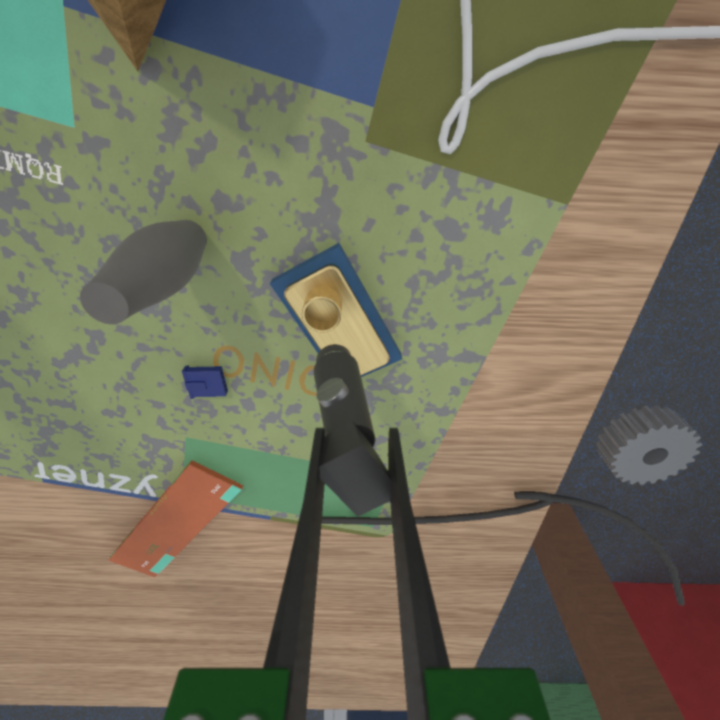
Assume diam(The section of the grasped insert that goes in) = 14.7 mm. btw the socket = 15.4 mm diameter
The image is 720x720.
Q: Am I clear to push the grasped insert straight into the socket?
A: No. Swing the grasped insert's tail end 9.6° left, pivoting on its leading end. Move the grasped insert 8 mm left and 7 mm to the near side. Then slide it straight in.
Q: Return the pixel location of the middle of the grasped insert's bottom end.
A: (333, 358)
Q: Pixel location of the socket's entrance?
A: (321, 315)
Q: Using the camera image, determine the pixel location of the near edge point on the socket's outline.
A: (323, 299)
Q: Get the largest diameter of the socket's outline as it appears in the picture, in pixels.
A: 34
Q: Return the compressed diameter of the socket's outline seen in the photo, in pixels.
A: 30
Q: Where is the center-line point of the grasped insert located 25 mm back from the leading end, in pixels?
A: (341, 396)
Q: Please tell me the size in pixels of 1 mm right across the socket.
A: 2.2
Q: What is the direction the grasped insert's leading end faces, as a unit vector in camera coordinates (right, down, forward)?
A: [-0.16, -0.55, 0.82]
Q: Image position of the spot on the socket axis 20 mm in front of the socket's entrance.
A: (317, 337)
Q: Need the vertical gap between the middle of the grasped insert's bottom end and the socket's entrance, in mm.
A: 24
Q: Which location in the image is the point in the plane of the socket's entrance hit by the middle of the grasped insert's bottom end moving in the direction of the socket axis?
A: (336, 330)
